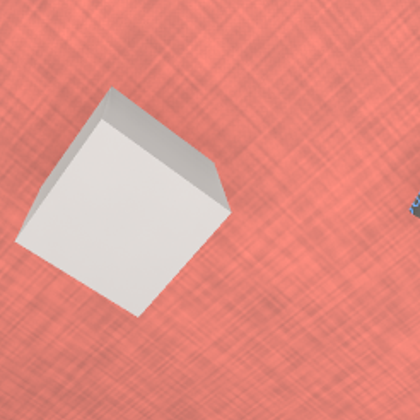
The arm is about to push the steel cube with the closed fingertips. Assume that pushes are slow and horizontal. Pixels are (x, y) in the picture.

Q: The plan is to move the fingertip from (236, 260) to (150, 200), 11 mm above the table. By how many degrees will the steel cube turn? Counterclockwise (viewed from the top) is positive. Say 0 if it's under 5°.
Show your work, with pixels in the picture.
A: In the picture, it goes mostly left.
The center of mass is at (124, 198). Projected to the push's height, it's at (126, 182).
The push's line passes through the center of mass.
Pushing left, through the center of mass, slides it with almost no turn.
Answer: 0
